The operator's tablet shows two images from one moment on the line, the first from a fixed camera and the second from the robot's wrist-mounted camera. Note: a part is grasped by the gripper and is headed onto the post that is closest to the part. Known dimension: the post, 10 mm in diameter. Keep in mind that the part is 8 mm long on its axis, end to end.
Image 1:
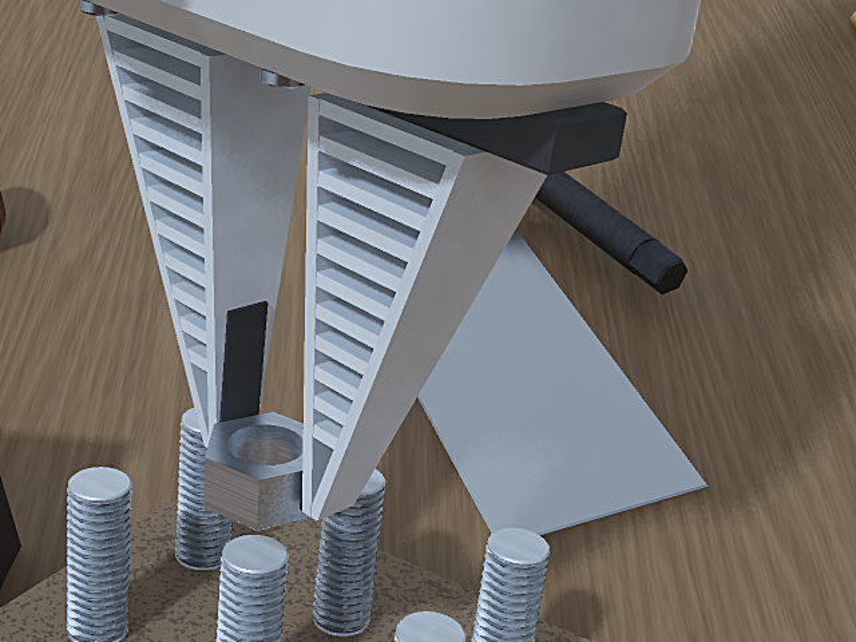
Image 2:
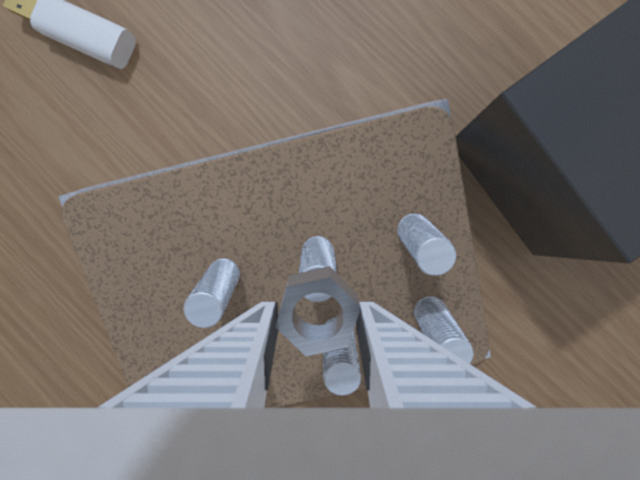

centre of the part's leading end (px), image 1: (264, 495)
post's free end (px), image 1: (255, 552)
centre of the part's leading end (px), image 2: (317, 302)
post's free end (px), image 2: (317, 284)
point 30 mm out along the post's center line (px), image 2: (317, 342)
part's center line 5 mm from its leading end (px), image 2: (317, 311)
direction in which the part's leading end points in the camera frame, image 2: [0.00, -0.22, 0.98]
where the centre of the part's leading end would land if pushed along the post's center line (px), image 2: (317, 287)
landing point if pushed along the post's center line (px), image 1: (260, 550)
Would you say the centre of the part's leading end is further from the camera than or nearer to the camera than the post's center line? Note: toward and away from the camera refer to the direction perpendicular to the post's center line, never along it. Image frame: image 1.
further
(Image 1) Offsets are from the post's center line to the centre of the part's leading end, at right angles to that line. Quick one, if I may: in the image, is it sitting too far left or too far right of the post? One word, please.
right
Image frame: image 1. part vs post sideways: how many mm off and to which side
1 mm, right
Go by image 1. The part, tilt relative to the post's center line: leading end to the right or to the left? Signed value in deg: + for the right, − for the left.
+1
